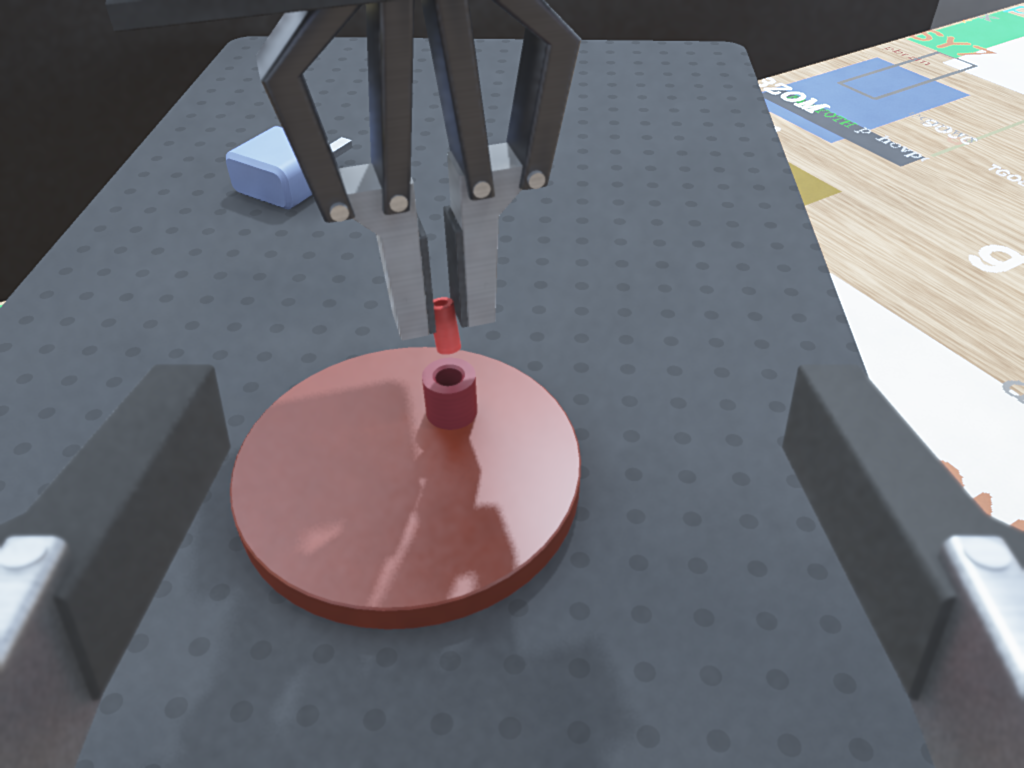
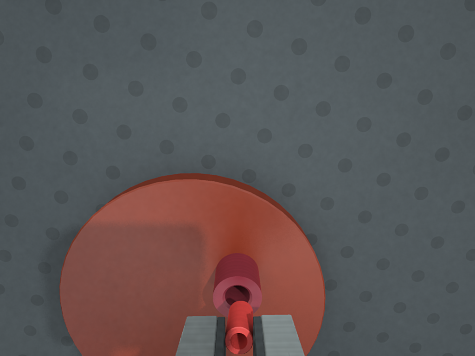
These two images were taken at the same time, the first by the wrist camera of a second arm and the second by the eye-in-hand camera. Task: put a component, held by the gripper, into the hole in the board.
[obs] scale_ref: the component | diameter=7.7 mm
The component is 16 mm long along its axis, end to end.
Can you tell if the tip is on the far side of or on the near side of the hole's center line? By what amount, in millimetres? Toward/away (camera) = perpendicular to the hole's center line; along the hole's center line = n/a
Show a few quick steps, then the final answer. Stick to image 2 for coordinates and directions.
Image 2: tip at [241, 312], hole at [237, 298]
Image 1: tip at [448, 348], hole at [448, 375]
Let g be the gap along the axis, d the offset away from image 2's camera, and s the offset to the right in image 2
s ≈ 1.1 mm
In image 2 it looks 4.3 mm out along the axis: 0.59 g + 0.81 d - 0.01 s = 4.3
In image 1 it looks 8.3 mm out along the axis: 0.75 g - 0.65 d + 0.12 s = 8.3
Solving: g = 9.5 mm, d = -1.6 mm
Final answer: 1.6 mm to the near side

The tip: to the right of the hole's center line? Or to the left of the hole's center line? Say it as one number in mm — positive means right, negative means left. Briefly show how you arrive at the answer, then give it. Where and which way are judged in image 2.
Tip at [241, 312], hole at [237, 298]
Gap along the axis ≈ 9.6 mm
Pushed straight in, it lands at [240, 294]
Its miss has a component of 3.2 px right
Scale that way ≈ 2.88 px/mm
Offset = 3.2 / 2.88 = 1.1 mm
Final answer: 1.1

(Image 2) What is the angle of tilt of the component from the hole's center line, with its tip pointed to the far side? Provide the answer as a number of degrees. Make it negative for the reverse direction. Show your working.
If it were straight, the component would be seen about 38° from end-on
It's seen about 26° from end-on
Its tail end leans 38 - 26 = 12° to the near side, so its tip points to the far side
Final answer: 12
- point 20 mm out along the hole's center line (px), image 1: [444, 325]
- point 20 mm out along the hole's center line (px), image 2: [237, 341]
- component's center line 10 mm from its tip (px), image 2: [239, 329]
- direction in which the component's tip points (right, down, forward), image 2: [0.05, -0.06, 1.00]
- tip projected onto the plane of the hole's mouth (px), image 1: [450, 371]
